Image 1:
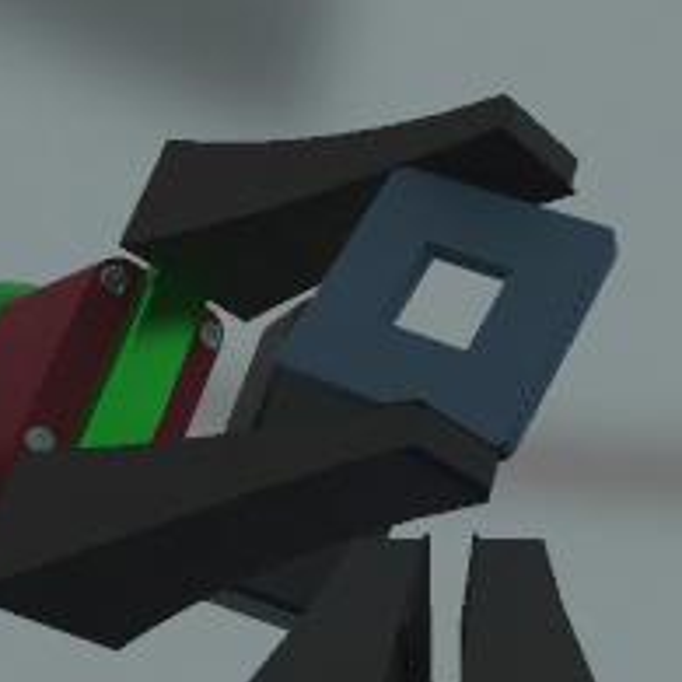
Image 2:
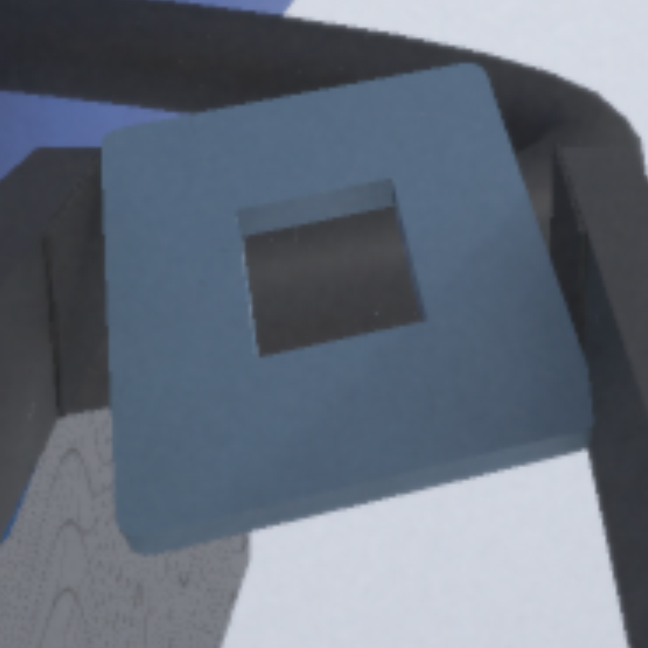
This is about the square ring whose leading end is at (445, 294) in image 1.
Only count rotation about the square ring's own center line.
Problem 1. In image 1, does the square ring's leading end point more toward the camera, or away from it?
toward

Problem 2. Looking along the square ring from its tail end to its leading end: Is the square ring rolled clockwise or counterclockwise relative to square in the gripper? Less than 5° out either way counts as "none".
counterclockwise
